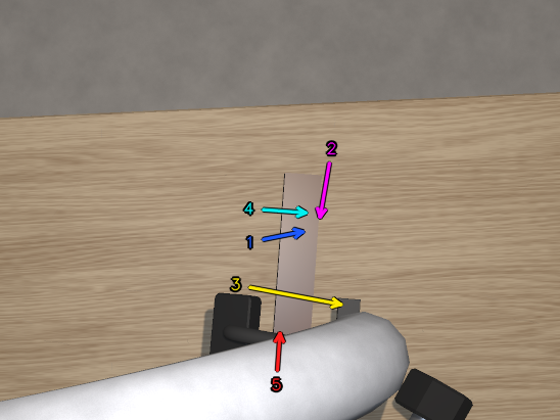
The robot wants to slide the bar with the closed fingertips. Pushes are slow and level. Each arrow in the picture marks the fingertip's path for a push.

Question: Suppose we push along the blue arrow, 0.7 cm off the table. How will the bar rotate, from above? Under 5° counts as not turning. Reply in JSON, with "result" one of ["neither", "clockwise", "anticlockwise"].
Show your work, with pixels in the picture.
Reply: The push goes from (263, 239) to (302, 231).
In the picture, it goes mostly right.
The center of mass is at (296, 264).
The push's line passes above the center of mass.
Pushing right, above the center of mass, turns it clockwise.
Answer: {"result": "clockwise"}
